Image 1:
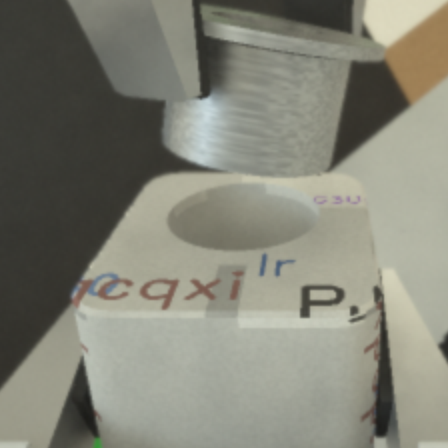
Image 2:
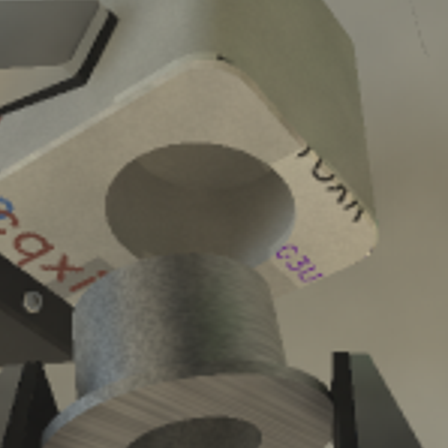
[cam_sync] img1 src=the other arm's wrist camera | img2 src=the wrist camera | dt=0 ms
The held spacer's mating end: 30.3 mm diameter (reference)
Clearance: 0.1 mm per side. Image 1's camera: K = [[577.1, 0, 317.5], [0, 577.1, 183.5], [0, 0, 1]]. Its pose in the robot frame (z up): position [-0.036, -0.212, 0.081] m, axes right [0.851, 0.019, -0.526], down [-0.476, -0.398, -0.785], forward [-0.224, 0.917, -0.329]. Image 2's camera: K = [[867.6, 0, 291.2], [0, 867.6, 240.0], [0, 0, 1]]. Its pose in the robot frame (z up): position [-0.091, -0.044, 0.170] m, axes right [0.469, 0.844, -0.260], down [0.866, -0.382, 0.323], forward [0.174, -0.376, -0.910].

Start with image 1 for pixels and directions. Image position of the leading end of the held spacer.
(248, 148)
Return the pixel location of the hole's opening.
(244, 212)
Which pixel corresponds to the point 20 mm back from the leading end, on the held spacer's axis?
(265, 37)
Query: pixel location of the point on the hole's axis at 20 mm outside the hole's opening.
(239, 117)
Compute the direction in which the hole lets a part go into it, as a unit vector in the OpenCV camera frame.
[0.00, 0.92, 0.40]
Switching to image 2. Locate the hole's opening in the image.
(201, 215)
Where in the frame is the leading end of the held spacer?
(174, 313)
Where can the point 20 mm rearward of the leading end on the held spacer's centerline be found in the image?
(191, 433)
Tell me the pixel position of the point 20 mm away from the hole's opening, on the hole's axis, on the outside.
(194, 313)
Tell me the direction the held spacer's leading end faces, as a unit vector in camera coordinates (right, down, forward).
[-0.20, -0.78, 0.59]
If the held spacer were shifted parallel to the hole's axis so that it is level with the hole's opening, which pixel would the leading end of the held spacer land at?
(180, 237)
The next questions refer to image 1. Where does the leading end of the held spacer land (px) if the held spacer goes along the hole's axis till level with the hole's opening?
(252, 226)
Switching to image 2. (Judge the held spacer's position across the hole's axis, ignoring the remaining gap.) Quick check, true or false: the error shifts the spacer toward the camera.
False
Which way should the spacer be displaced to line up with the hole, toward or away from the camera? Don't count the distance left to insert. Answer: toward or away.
toward
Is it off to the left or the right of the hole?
left
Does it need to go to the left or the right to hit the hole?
right
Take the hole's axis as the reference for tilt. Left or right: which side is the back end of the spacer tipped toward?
Right
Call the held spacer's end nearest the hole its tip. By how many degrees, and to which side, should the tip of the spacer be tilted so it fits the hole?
11° to the right
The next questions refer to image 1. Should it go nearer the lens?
No
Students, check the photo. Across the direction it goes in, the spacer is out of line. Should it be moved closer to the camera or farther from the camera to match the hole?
Farther
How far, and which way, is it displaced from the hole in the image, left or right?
1.3 mm right
